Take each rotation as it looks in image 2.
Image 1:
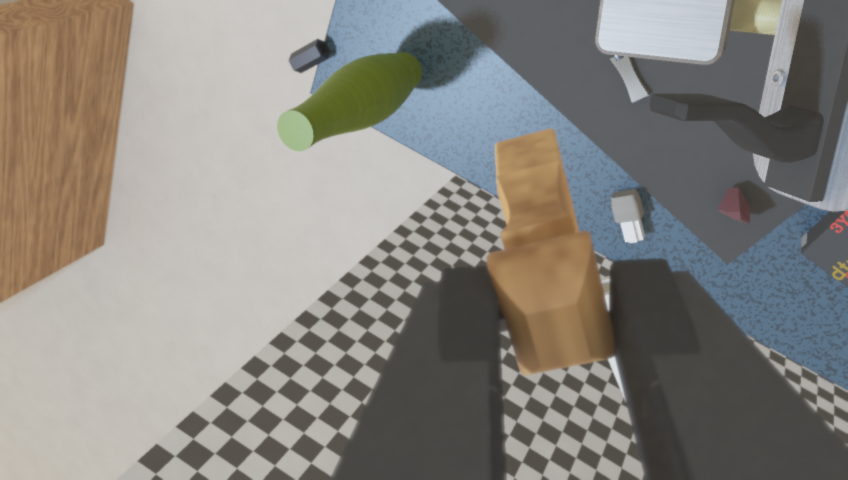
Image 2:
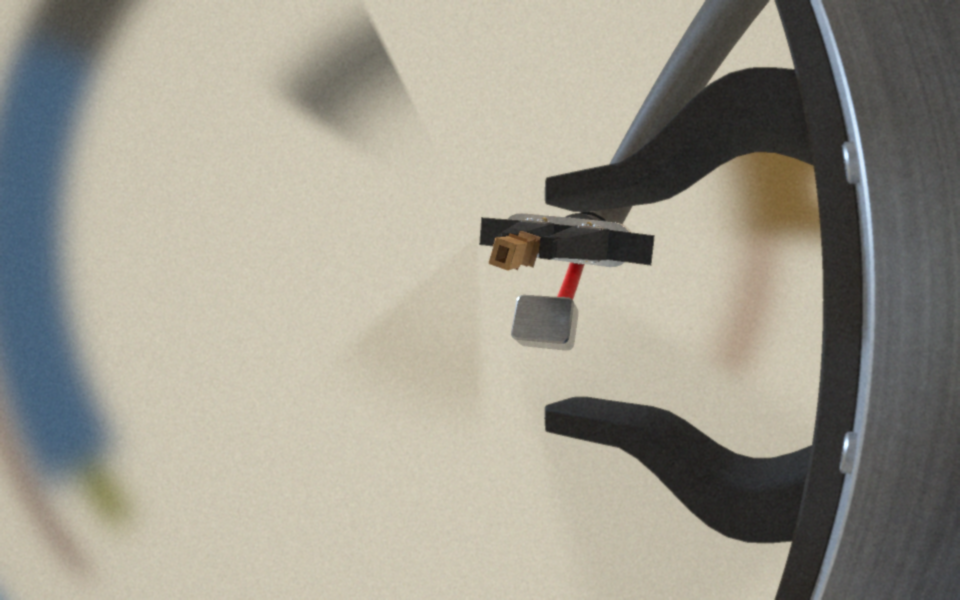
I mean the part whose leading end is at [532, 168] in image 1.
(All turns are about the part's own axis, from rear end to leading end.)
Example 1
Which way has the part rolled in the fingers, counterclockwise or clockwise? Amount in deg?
clockwise, 12°

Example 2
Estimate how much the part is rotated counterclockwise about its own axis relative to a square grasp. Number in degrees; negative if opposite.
-12
